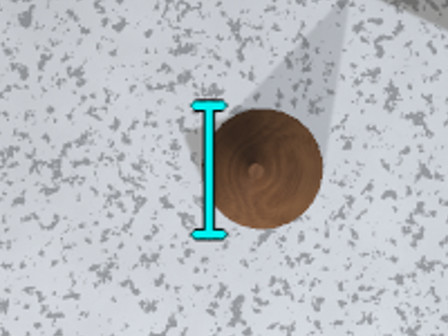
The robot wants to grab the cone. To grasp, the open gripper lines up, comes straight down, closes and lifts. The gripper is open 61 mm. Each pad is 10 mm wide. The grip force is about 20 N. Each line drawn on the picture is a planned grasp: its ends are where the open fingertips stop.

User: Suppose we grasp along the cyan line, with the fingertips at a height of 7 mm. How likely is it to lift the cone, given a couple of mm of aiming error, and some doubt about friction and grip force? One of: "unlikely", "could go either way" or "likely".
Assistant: unlikely
